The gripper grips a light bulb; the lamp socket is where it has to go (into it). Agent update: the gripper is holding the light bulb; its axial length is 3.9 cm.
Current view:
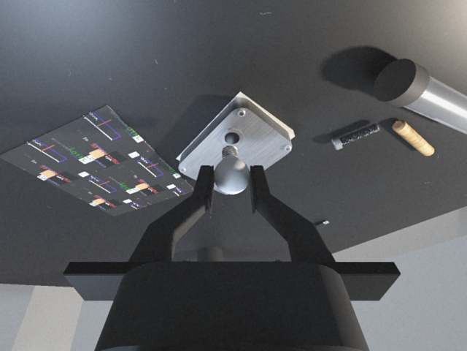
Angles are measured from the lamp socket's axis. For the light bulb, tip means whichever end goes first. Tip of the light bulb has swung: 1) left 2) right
1
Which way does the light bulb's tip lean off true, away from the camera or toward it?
Away
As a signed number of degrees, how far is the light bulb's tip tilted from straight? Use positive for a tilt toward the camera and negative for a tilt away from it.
-3.9°
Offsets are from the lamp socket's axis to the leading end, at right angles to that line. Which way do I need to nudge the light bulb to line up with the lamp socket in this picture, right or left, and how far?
Right, 1.9 mm
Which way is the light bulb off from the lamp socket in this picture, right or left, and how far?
Left, 1.9 mm
